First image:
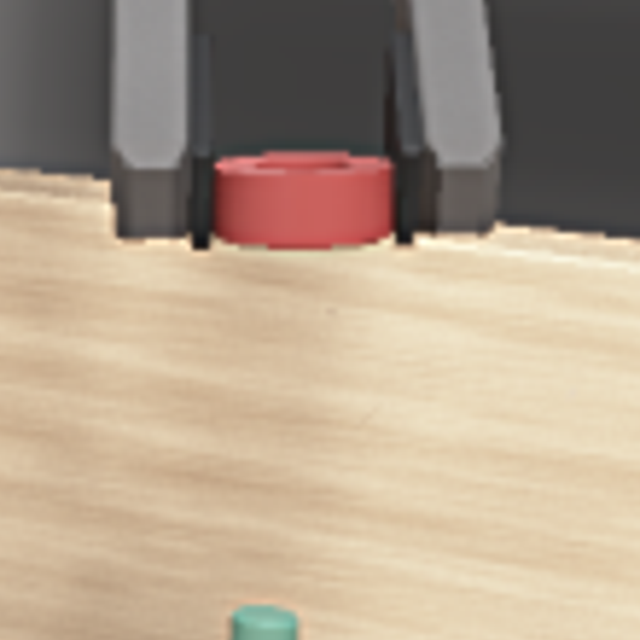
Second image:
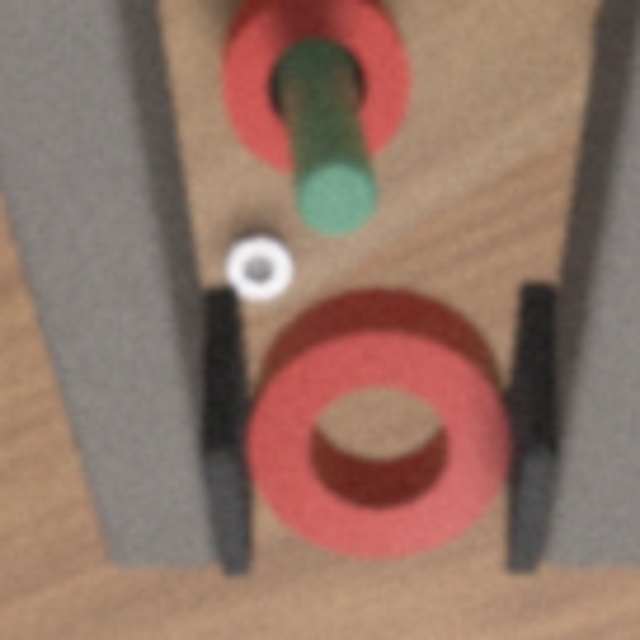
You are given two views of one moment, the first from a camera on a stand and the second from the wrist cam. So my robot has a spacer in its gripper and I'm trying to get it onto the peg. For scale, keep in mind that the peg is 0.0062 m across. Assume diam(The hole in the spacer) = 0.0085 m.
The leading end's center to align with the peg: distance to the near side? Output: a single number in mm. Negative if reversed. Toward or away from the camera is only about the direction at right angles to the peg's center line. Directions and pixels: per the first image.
1.7
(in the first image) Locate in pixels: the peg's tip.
(266, 612)
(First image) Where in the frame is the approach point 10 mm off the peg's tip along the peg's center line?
(276, 503)
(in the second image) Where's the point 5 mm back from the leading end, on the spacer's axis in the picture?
(379, 439)
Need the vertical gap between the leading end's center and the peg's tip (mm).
33.5
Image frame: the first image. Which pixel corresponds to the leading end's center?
(302, 237)
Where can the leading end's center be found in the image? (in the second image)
(379, 398)
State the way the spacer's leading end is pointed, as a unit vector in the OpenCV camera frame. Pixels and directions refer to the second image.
[0.03, -0.63, 0.77]
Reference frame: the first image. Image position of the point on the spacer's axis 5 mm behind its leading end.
(302, 179)
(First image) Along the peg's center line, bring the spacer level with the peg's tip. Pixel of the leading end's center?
(266, 607)
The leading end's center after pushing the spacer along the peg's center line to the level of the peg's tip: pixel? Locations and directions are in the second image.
(338, 177)
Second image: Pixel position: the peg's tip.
(337, 199)
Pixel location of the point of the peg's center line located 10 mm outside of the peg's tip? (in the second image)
(348, 257)
